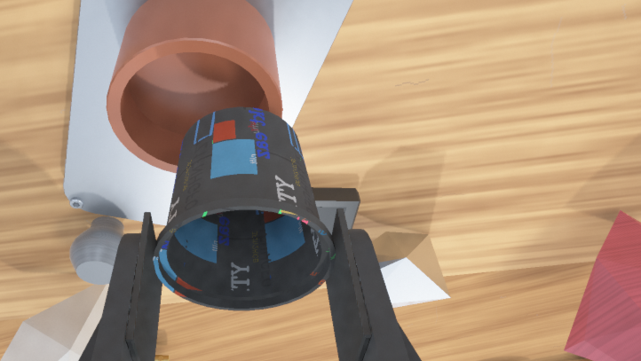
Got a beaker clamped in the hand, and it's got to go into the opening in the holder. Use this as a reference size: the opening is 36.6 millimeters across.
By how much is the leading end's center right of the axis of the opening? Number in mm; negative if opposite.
11.4
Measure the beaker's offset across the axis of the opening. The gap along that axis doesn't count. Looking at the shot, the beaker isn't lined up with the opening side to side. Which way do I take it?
Left
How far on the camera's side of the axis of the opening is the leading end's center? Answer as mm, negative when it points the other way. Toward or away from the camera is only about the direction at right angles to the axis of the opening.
-7.0
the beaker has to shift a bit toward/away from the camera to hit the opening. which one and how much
toward, 7.0 mm
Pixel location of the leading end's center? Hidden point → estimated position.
(240, 153)
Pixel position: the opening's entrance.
(195, 115)
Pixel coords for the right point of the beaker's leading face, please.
(299, 154)
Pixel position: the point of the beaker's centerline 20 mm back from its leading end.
(242, 216)
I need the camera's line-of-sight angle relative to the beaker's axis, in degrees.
44
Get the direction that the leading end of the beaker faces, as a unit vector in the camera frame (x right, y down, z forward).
[-0.01, -0.68, 0.73]
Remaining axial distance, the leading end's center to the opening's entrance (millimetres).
5.8 mm
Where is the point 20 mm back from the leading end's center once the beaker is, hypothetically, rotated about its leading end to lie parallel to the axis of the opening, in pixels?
(242, 216)
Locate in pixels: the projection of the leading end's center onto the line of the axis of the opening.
(194, 131)
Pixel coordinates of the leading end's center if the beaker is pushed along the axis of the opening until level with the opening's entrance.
(240, 137)
